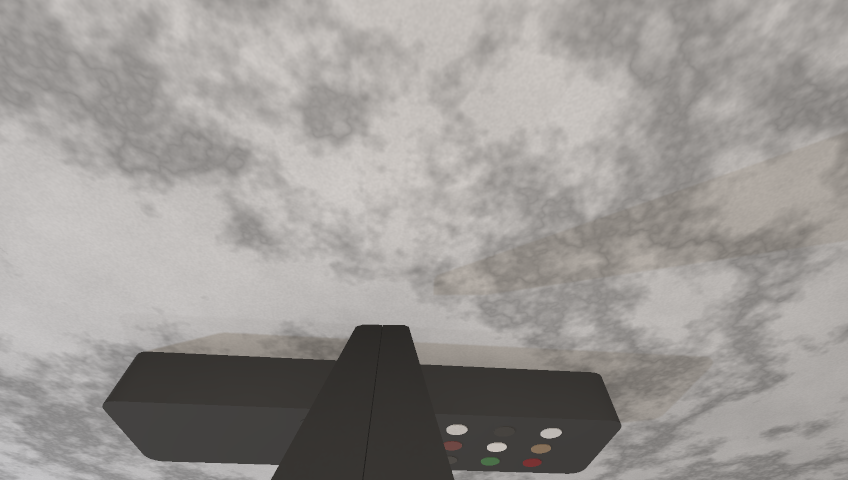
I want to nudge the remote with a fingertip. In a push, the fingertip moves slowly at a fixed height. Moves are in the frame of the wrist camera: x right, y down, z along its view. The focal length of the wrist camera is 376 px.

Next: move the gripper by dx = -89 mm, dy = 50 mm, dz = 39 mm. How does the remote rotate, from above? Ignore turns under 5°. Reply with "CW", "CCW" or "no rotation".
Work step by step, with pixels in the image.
The push goes from [383, 331] to [161, 438].
In the image, it goes mostly left.
The center of mass is at [374, 417]. Projected to the push's height, it's at [374, 422].
The push's line passes above the center of mass.
Pushing left, above the center of mass, turns it counterclockwise.
Answer: CCW

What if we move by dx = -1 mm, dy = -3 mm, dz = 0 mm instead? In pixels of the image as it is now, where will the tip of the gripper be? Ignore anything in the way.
[378, 321]
